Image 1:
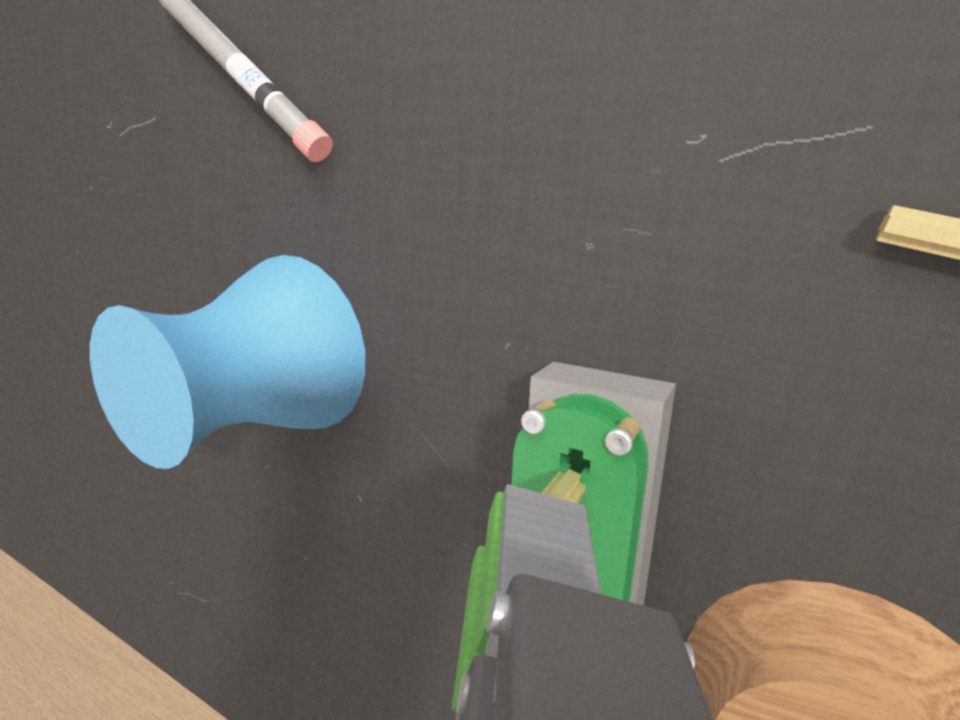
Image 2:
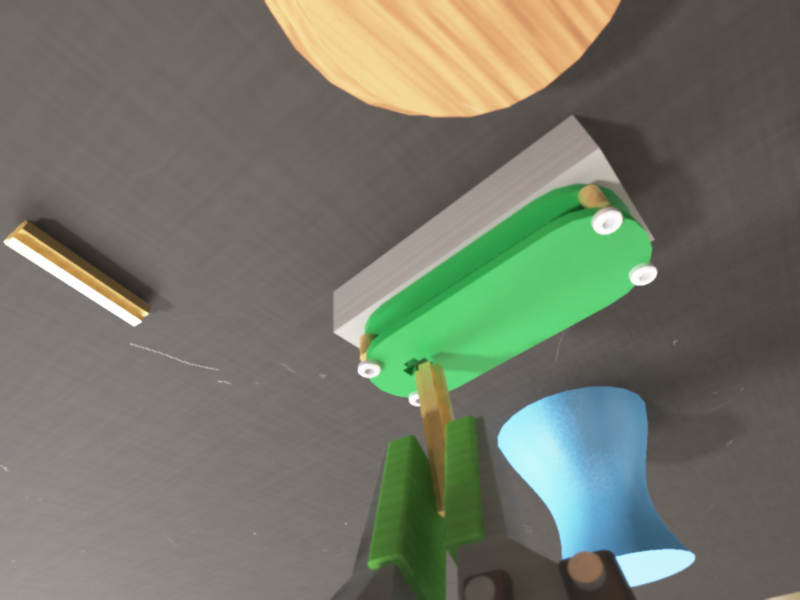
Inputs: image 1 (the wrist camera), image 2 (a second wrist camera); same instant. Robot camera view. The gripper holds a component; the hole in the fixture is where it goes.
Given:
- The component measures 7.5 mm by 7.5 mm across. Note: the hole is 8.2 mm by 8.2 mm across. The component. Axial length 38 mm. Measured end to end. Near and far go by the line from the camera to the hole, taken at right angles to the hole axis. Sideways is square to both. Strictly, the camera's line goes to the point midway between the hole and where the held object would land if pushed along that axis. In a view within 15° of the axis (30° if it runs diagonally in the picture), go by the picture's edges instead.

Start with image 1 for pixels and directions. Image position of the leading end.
(570, 483)

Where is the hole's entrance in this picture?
(574, 463)

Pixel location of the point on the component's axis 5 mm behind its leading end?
(563, 493)

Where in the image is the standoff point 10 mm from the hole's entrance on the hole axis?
(560, 480)

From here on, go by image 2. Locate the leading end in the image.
(429, 370)

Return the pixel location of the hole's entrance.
(417, 366)

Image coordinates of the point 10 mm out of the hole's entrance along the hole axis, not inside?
(422, 396)

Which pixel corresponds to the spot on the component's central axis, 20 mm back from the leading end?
(441, 434)

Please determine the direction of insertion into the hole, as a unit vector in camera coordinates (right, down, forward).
[-0.10, -0.70, 0.71]

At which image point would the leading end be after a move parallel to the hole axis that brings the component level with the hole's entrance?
(427, 359)

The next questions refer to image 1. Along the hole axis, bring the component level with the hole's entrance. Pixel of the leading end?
(575, 477)

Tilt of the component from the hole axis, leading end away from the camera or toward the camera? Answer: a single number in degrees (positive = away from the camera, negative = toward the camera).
-1

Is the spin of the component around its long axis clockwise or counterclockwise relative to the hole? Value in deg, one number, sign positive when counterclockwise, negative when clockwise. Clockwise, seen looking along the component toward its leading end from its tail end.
-15

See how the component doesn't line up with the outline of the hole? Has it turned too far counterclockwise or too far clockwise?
clockwise

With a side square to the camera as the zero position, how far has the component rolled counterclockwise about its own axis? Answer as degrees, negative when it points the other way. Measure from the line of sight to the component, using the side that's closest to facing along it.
12

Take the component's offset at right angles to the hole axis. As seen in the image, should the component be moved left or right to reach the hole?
Left

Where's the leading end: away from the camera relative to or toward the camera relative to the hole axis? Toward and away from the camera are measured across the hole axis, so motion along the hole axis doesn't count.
away
